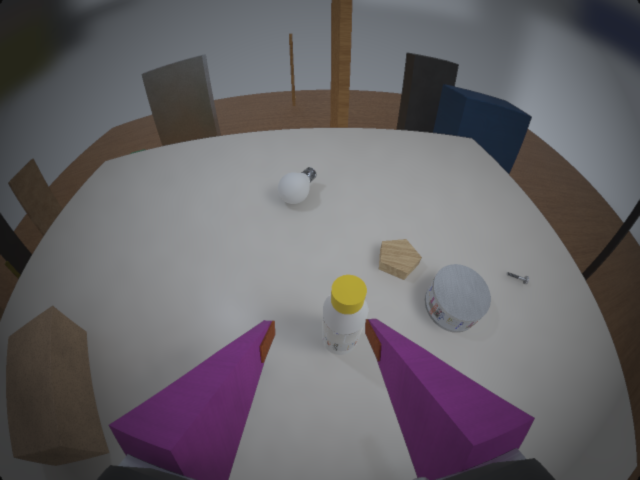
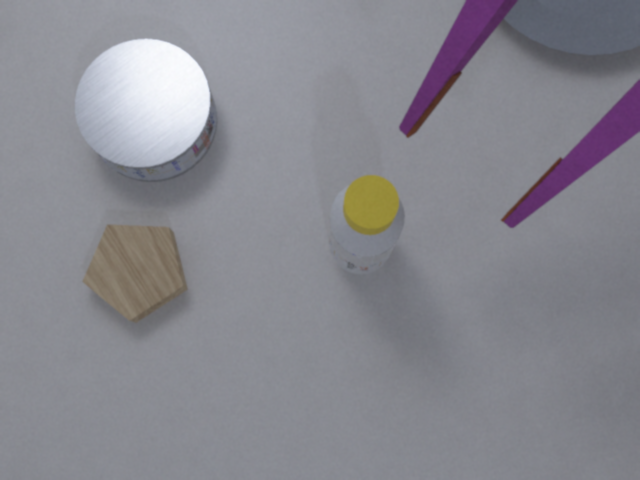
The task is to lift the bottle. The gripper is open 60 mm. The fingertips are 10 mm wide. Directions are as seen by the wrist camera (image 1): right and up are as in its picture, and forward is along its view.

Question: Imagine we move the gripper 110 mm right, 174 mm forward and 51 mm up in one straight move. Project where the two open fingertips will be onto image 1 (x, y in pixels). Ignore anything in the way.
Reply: (378, 245) and (418, 244)

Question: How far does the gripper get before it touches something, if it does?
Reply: About 76 mm
